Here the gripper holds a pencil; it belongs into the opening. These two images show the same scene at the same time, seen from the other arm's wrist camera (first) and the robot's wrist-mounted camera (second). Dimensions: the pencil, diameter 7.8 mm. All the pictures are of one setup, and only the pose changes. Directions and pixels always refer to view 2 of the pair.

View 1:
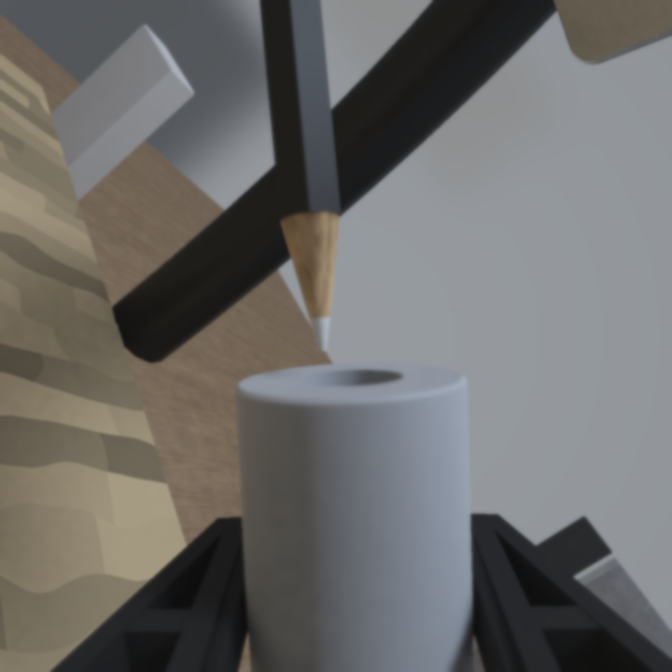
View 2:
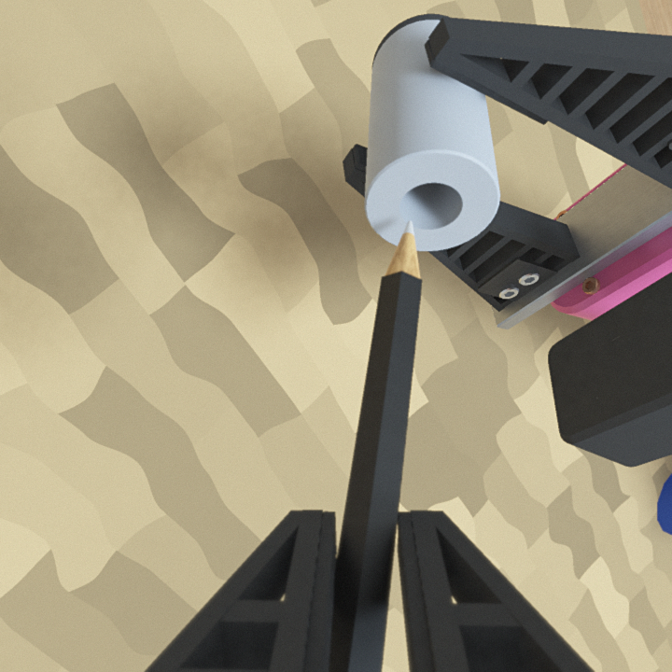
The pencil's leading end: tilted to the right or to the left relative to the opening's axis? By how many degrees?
Right, 6°

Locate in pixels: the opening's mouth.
(430, 207)

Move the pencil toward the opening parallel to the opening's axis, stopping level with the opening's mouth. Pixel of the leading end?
(409, 211)

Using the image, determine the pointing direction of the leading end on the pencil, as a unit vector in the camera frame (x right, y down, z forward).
[0.17, -0.83, 0.53]

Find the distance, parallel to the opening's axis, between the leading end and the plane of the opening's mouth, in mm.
2.7 mm

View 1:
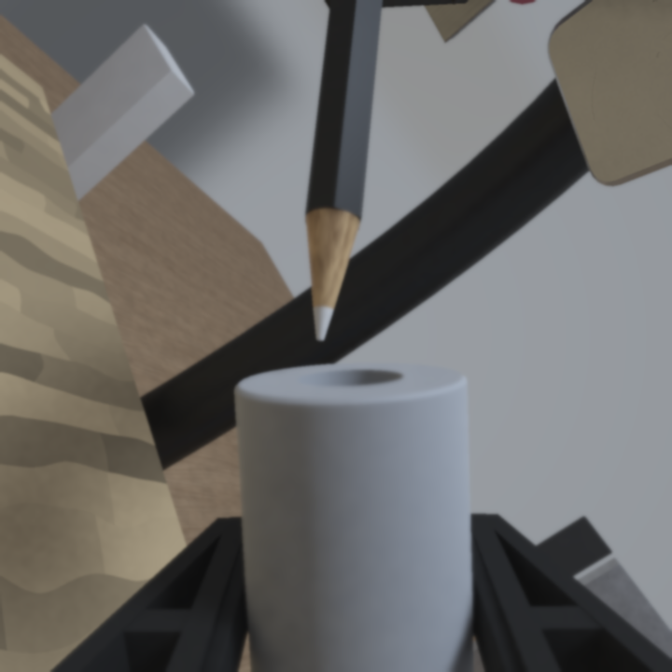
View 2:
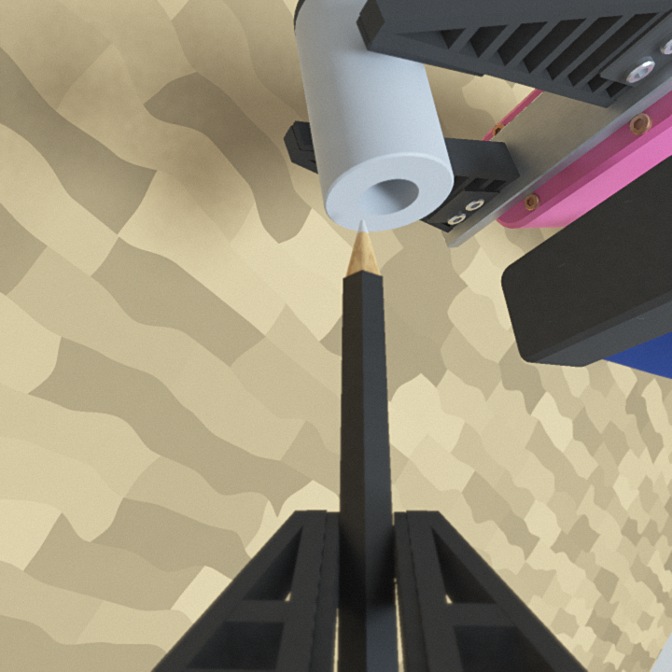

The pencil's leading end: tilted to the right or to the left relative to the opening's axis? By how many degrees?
Right, 7°

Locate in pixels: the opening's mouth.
(388, 198)

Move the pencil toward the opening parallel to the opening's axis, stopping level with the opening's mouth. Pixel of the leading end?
(358, 203)

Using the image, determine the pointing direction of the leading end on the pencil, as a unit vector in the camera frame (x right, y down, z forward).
[0.02, -0.84, 0.54]

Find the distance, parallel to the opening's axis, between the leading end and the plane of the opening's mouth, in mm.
3.8 mm

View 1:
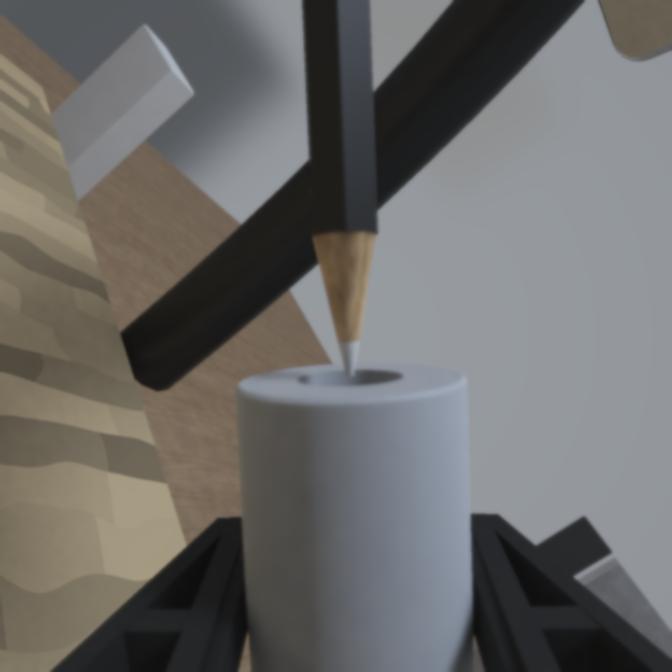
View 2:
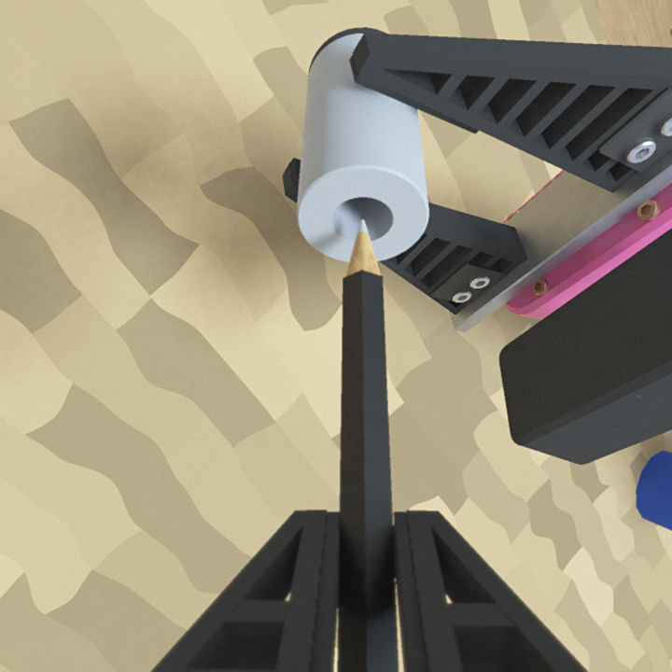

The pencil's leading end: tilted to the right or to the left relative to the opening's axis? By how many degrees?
0°

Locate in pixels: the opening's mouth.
(362, 220)

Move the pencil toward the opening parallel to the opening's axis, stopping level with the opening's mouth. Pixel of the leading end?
(362, 220)

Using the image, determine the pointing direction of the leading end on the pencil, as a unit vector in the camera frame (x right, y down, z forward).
[0.02, -0.84, 0.54]

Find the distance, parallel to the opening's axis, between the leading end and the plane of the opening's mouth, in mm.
0.2 mm

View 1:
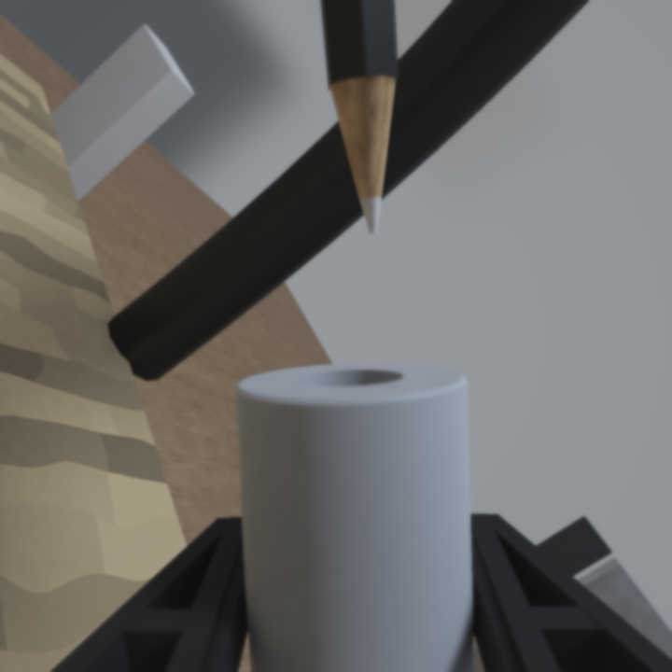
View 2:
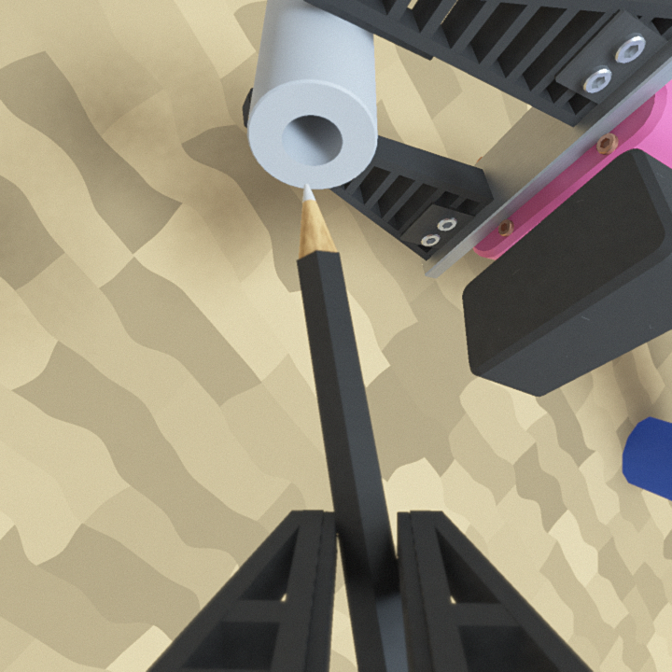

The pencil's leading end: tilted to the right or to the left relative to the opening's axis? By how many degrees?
Left, 11°

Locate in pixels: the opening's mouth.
(312, 141)

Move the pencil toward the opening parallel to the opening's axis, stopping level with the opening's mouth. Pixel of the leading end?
(310, 124)

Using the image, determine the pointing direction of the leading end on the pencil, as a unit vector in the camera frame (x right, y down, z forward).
[-0.16, -0.92, 0.37]

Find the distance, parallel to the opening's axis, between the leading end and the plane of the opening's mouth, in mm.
15.6 mm

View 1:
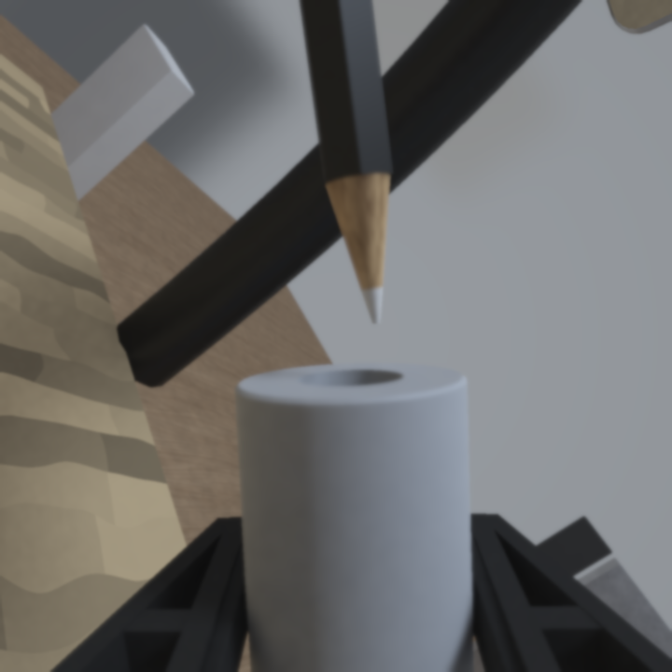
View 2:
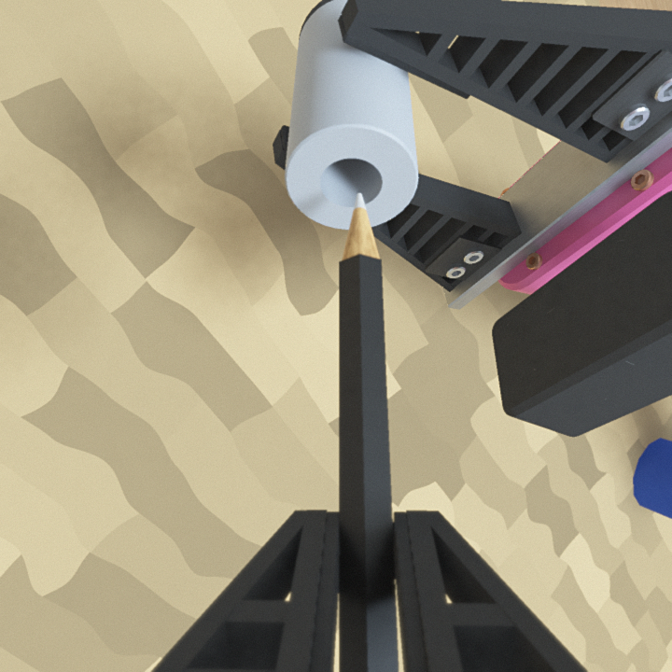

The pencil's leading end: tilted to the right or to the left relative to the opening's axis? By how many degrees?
Left, 1°

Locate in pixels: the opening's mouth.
(351, 183)

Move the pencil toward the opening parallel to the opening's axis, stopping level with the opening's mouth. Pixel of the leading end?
(359, 172)

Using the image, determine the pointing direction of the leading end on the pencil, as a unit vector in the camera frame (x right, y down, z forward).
[0.00, -0.90, 0.43]

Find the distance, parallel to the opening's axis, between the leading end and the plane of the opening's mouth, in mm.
5.8 mm
